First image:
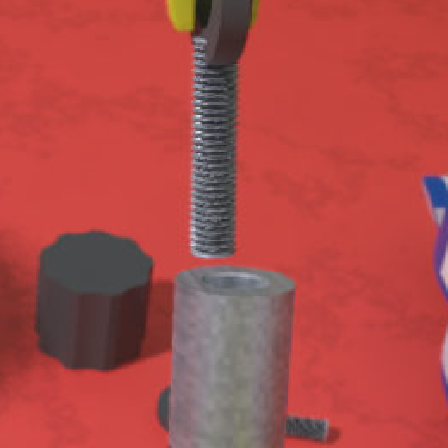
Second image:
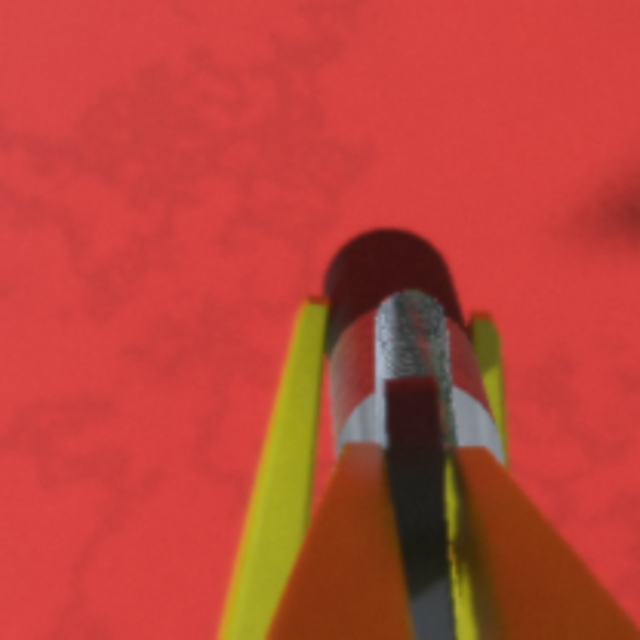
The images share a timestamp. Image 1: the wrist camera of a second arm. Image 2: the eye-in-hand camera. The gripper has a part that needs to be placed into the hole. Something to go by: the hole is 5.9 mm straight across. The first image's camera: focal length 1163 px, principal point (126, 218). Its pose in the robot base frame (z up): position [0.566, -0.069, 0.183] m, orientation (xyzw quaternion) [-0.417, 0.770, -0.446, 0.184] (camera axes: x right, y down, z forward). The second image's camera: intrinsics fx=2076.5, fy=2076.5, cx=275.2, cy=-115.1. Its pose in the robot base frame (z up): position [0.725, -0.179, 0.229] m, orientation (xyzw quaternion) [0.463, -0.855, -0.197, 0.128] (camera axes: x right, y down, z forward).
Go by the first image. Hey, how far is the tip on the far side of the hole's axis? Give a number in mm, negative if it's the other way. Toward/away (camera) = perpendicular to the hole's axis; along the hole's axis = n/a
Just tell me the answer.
9.8
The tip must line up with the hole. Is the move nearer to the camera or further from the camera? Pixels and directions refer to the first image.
nearer
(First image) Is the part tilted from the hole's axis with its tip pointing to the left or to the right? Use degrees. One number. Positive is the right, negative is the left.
2
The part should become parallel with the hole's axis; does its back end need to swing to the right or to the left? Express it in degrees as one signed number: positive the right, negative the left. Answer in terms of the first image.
2
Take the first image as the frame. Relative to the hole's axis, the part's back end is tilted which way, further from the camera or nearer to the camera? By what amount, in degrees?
nearer, 5°
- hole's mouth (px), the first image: (234, 280)
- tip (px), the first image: (213, 252)
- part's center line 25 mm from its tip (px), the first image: (217, 15)
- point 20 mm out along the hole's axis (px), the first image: (245, 75)
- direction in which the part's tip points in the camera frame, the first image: [0.01, 0.96, 0.30]
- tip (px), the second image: (410, 321)
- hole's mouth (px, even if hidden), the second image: (419, 460)
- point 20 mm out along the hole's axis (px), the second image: (443, 589)
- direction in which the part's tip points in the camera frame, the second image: [0.04, -0.20, 0.98]
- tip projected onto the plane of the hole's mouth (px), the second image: (410, 320)
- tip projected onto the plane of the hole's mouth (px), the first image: (212, 255)
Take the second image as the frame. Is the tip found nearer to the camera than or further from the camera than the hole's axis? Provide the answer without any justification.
nearer
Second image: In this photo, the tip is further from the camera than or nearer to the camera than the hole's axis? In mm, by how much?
nearer, 10.0 mm
